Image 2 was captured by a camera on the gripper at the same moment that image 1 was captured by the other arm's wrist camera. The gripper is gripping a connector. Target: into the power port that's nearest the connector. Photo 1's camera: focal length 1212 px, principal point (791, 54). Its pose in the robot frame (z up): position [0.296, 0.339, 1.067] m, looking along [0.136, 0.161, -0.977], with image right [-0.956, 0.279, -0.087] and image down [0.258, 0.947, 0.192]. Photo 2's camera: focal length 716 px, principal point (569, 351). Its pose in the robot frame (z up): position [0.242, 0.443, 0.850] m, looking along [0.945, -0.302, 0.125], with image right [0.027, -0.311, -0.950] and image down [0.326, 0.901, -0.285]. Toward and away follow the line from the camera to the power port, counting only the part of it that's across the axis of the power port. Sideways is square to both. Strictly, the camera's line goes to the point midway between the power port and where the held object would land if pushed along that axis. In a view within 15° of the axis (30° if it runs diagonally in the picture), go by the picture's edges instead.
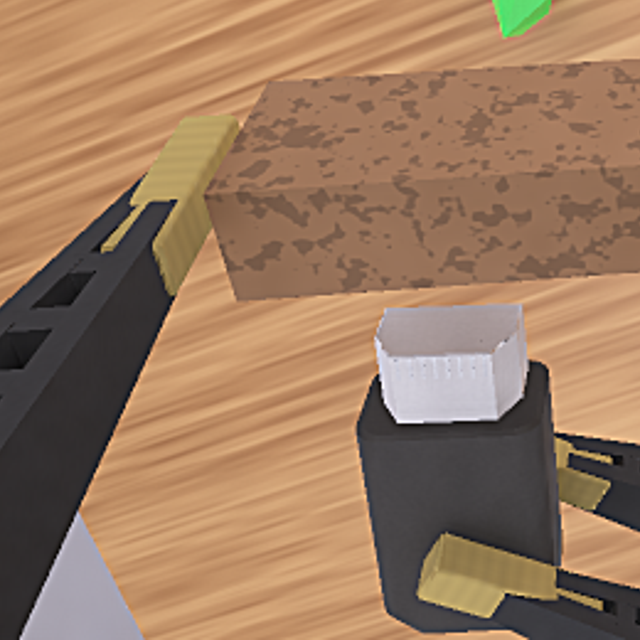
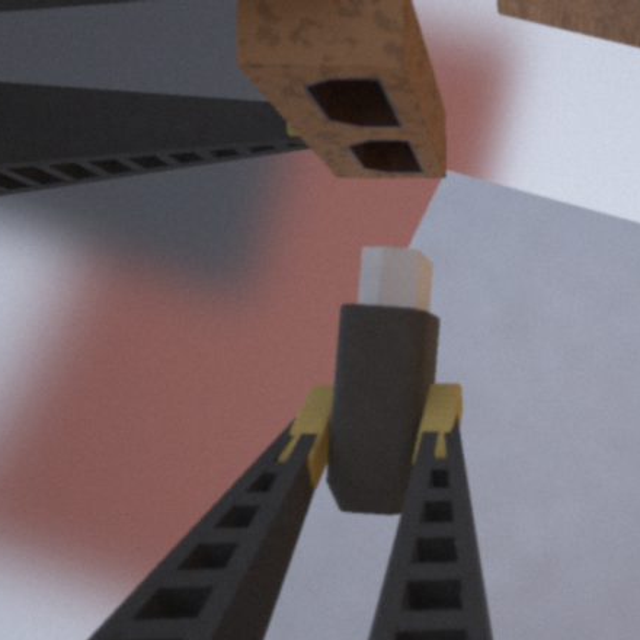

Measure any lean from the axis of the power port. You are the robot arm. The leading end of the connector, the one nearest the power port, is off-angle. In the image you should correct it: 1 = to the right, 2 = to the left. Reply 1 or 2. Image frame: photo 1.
2

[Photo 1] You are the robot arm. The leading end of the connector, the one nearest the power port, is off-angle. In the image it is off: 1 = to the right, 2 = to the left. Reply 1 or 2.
1

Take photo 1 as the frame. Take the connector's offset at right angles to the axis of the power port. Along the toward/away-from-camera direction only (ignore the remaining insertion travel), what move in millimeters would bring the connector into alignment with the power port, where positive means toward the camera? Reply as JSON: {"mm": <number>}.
{"mm": 2.0}

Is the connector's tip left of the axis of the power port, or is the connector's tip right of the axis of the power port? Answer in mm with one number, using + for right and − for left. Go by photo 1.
4.3

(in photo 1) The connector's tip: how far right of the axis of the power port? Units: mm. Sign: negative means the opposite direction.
4.3

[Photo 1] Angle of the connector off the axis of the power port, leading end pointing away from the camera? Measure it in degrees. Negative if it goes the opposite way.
4

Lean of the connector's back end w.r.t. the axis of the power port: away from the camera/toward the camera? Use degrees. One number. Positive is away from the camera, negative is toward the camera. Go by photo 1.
-4

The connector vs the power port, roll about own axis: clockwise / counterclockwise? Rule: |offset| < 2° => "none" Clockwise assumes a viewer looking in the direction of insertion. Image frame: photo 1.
none
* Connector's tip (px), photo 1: (447, 329)
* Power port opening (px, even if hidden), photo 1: (389, 221)
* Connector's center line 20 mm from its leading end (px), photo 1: (460, 439)
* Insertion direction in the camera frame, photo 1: [-0.02, -0.87, -0.48]
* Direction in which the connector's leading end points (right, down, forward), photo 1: [0.01, -0.92, -0.40]
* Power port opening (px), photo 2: (386, 157)
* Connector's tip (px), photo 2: (398, 254)
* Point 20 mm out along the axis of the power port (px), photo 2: (386, 248)
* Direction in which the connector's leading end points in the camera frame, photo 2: [0.08, -1.00, 0.02]
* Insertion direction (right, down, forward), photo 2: [-0.02, -1.00, 0.06]
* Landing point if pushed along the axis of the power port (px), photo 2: (398, 152)
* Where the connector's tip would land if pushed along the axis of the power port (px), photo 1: (420, 204)

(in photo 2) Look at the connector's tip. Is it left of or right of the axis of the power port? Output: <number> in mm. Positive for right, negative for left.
2.5

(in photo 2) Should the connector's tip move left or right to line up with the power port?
Left
